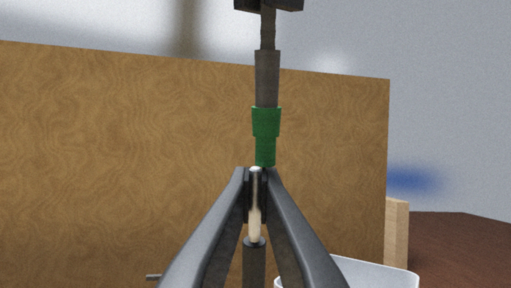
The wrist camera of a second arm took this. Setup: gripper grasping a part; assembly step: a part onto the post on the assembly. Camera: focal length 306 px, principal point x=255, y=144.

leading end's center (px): x=265, y=164
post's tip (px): x=255, y=167
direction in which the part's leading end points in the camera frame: [-0.01, 0.98, 0.22]
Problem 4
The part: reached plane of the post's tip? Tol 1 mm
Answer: yes
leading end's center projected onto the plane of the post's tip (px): x=265, y=165
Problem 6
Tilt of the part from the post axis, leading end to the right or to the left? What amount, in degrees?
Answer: 0°
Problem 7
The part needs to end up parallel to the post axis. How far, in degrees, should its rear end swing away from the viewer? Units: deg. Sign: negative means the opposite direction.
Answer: -2
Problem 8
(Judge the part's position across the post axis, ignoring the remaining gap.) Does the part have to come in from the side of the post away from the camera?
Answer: Yes
